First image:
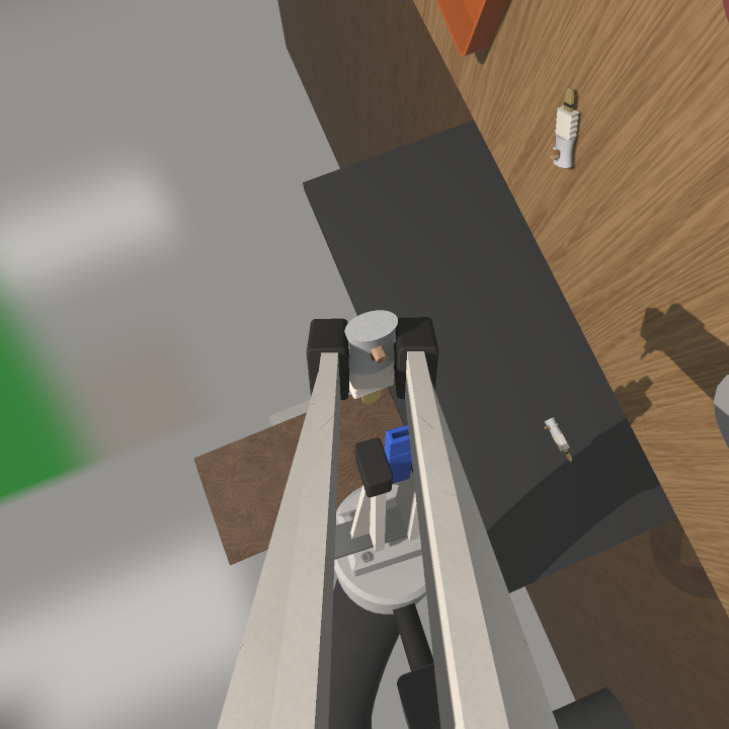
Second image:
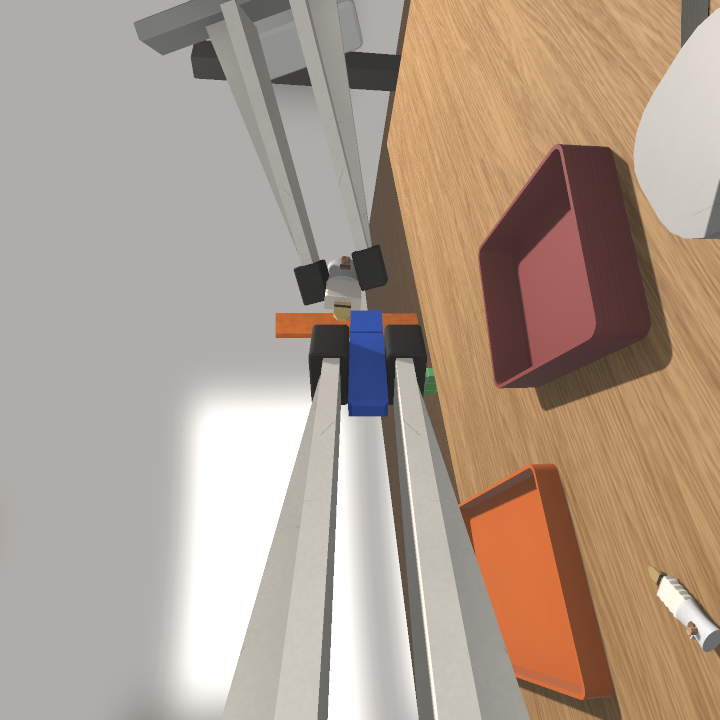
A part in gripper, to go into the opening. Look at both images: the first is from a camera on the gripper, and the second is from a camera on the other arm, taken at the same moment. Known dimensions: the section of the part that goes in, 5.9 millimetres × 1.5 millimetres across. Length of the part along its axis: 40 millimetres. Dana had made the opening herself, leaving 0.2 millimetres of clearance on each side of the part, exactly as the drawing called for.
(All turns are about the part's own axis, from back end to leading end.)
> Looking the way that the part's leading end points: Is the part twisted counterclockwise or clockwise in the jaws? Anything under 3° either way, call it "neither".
Counterclockwise
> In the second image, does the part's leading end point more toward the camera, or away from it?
Toward
